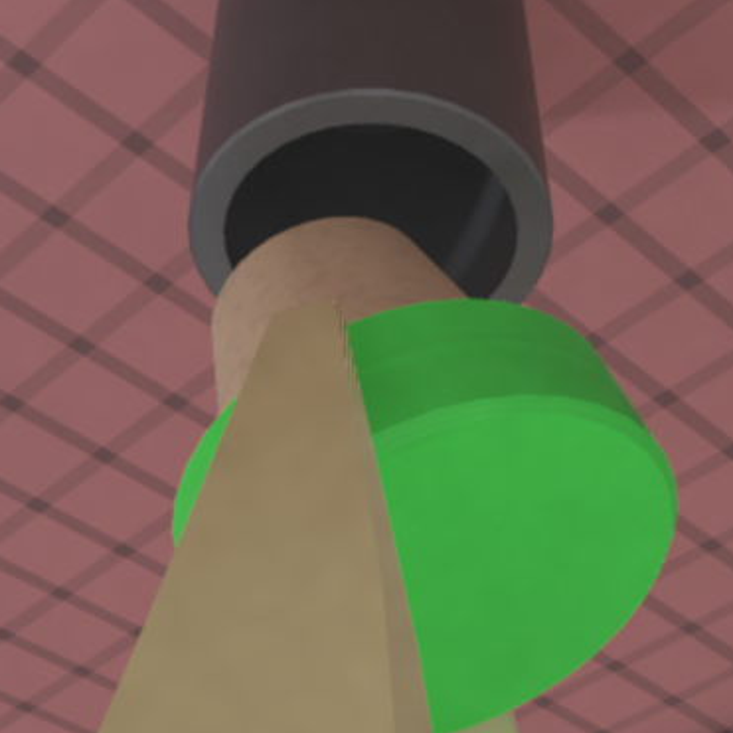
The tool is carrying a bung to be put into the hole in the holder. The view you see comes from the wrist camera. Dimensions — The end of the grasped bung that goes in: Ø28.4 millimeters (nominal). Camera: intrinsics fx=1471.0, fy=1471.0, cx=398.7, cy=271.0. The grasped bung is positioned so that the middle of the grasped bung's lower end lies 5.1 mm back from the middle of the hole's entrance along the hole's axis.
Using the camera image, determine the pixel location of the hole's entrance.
(371, 240)
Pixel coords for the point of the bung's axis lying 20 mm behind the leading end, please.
(388, 451)
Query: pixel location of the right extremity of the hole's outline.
(517, 243)
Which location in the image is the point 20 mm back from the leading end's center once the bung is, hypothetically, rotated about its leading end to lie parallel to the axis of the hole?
(317, 472)
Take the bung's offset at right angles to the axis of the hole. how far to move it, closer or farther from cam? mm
closer, 5 mm
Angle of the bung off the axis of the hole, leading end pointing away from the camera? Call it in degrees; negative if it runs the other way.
5
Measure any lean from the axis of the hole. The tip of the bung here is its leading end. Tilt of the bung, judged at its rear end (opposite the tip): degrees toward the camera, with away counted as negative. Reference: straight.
5°
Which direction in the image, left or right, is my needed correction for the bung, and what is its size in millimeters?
Right, 5 mm
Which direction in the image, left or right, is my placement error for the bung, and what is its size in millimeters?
Left, 5 mm
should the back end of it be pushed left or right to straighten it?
left
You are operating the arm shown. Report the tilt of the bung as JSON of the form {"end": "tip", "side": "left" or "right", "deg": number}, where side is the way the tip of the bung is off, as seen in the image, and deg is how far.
{"end": "tip", "side": "left", "deg": 18}
